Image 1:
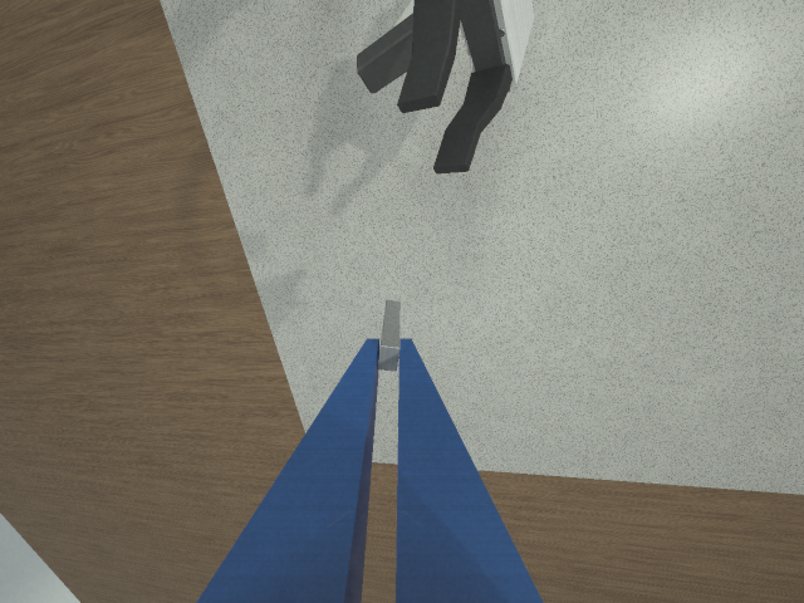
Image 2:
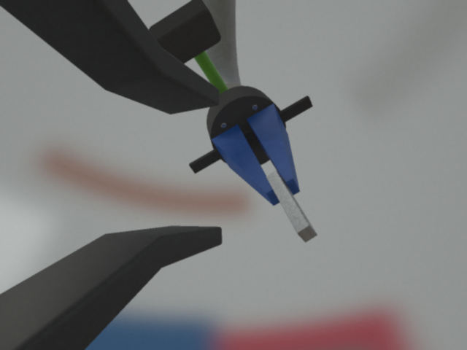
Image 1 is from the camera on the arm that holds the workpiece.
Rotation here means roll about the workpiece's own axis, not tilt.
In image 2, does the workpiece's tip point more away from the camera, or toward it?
Toward

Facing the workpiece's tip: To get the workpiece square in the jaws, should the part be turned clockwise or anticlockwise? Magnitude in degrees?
Clockwise, 7.9 degrees
